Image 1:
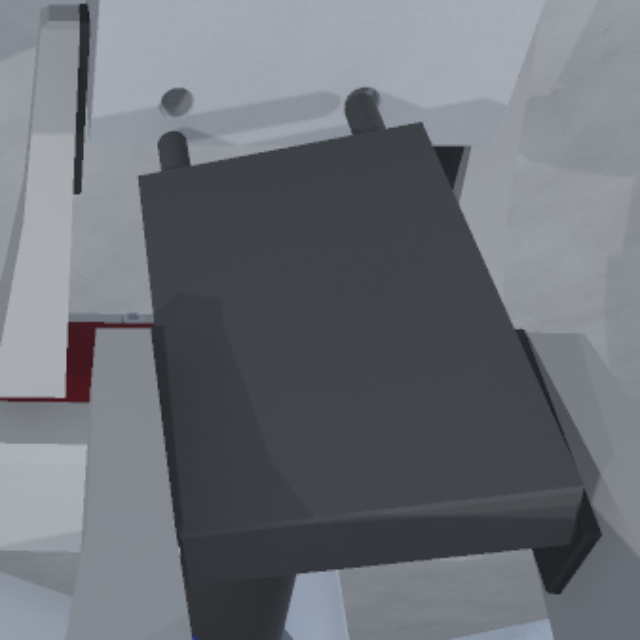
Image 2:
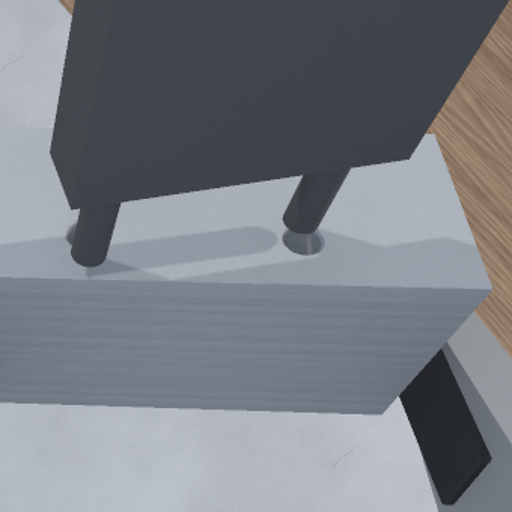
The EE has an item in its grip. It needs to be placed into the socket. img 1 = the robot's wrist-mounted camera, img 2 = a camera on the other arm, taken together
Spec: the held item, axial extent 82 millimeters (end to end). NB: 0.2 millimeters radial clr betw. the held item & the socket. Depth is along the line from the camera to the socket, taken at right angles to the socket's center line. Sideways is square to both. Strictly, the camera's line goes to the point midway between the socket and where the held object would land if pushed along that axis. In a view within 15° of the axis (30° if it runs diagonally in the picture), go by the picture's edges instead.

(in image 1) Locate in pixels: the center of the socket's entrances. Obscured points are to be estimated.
(268, 103)
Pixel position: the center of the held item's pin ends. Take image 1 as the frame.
(263, 123)
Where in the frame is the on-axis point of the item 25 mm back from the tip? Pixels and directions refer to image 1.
(288, 218)
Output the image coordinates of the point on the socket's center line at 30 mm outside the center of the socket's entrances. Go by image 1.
(300, 218)
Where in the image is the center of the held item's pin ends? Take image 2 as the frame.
(194, 240)
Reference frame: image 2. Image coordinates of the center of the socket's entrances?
(193, 236)
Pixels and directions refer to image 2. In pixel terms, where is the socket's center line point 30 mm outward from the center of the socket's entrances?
(269, 41)
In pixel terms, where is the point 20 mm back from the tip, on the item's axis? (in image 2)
(242, 118)
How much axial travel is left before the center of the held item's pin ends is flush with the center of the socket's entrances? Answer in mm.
1.9 mm
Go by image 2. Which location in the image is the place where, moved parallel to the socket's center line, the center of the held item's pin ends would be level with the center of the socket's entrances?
(190, 250)
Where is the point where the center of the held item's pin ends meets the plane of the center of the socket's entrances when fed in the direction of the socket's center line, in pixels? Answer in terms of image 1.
(261, 117)
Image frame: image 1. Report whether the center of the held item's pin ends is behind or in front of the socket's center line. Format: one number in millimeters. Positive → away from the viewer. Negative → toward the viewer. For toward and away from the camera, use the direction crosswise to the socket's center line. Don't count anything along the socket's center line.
1.8
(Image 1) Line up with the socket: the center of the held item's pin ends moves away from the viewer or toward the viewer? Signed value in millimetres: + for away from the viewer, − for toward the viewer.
-1.8
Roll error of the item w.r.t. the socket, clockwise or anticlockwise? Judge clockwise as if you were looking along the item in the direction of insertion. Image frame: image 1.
Anticlockwise
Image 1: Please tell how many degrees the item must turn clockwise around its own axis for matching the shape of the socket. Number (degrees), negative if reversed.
13
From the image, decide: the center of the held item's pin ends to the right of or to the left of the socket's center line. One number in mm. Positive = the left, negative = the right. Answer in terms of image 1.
1.4
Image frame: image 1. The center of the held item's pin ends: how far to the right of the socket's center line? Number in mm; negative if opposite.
-1.4
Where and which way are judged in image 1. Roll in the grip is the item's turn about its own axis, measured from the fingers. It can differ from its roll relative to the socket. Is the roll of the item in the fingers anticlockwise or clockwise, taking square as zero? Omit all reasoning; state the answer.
Anticlockwise
